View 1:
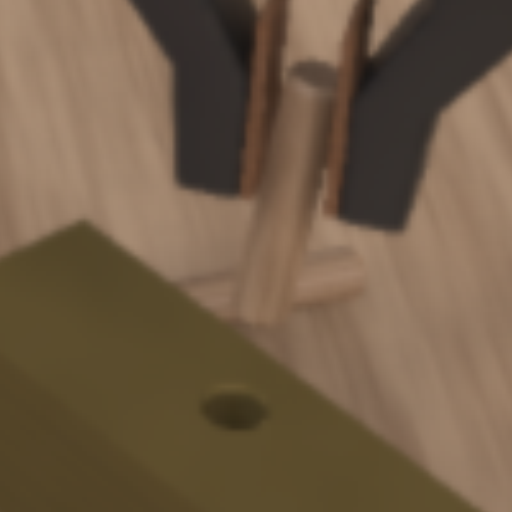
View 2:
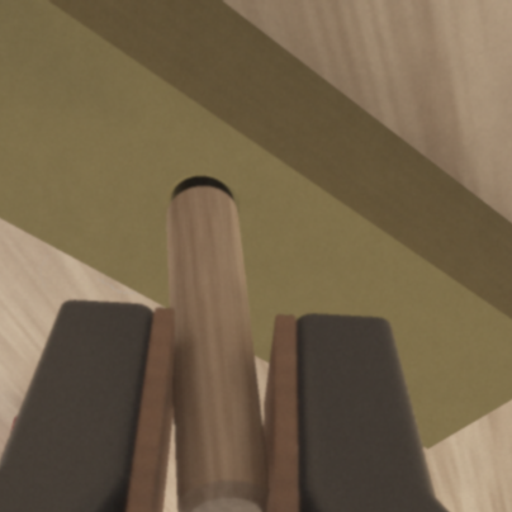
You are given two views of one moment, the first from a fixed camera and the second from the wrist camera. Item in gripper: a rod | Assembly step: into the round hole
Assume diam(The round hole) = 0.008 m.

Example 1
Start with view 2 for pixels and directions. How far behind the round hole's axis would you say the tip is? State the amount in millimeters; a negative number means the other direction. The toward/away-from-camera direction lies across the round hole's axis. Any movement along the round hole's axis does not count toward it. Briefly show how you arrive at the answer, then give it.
View 2: tip at [201, 211], round hole at [201, 206]
View 1: tip at [258, 312], round hole at [235, 406]
Let g be the gap along the axis, d the offset away from view 2's camera, and s the offset to the right in view 2
s ≈ 0.0 mm
In view 2 it looks 0.5 mm out along the axis: 0.6 g + 0.8 d = 0.5
In view 1 it looks 12.3 mm out along the axis: 0.78 g - 0.61 d - 0.14 s = 12.3
Solving: g = 10.2 mm, d = -7.1 mm
=> -7.1

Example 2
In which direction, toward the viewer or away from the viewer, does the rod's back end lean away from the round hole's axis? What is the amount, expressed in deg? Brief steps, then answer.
Tip at [201, 211]
30 mm back along its center line: [218, 429]
If it were straight, that would be at [180, 429]
The difference has a component of 1.8 px toward the viewer
At about 6.99 px/mm, that's 1.8 / 6.99 = 0.3 mm
Its back end leans asin(0.3 / 30) = 1° that way, so its tip points away from the viewer
=> Toward, 1°

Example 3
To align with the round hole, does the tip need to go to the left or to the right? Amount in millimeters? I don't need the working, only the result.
0.0 mm

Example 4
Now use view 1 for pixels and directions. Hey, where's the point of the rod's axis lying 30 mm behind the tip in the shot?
[304, 129]

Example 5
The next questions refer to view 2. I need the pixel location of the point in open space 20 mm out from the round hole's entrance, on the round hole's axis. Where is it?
[190, 321]

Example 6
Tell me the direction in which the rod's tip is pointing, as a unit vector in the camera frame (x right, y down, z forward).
[-0.05, -0.81, 0.59]

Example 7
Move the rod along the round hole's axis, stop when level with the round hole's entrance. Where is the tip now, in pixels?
[206, 156]

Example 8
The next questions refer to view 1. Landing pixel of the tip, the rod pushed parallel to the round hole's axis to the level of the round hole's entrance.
[251, 374]

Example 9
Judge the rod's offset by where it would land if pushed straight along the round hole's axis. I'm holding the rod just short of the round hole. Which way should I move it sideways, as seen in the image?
Left.

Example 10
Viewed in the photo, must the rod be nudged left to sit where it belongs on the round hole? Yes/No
Yes

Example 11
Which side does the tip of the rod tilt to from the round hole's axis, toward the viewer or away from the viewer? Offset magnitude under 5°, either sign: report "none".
none

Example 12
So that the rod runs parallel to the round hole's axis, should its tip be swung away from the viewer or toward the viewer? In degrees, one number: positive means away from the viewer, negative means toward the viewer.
-1
